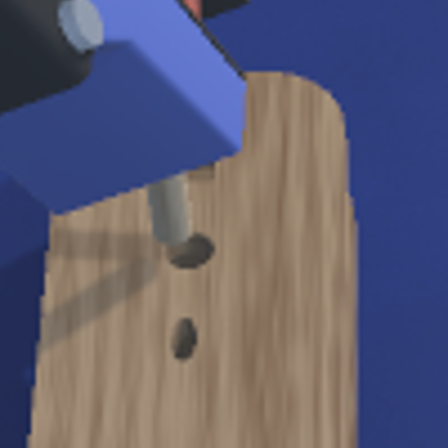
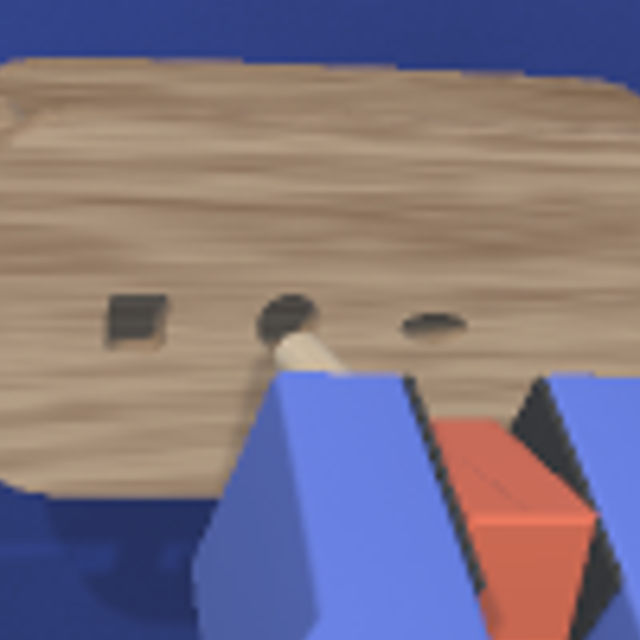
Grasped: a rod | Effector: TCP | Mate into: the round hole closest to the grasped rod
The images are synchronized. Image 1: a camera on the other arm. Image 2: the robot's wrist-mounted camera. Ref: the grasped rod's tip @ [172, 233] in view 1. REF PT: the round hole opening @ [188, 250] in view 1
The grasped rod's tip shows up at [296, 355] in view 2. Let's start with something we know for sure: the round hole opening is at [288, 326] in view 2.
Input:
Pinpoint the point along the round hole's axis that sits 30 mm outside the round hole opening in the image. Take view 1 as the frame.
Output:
[151, 48]
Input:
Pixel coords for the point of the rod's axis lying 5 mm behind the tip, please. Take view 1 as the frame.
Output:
[169, 203]
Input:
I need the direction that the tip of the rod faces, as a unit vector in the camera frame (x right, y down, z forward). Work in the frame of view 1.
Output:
[-0.05, 0.56, 0.83]
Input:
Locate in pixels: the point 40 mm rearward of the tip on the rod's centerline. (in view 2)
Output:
[507, 570]
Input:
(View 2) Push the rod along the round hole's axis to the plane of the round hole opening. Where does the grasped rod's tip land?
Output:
[286, 341]
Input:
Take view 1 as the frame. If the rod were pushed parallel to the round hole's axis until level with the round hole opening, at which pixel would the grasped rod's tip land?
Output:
[176, 250]
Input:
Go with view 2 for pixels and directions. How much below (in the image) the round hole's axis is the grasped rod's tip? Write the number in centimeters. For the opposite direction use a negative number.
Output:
0.13
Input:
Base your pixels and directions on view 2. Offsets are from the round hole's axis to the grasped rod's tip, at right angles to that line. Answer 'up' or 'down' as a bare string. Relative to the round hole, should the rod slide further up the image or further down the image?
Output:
up
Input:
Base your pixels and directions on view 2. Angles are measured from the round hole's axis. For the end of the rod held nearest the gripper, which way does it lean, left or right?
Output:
right
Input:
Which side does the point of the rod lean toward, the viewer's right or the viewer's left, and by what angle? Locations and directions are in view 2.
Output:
The viewer's left, 4°
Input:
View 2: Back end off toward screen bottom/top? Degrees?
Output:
Toward screen top, 3°
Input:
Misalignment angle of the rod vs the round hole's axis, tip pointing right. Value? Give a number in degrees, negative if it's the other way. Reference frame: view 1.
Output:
-2
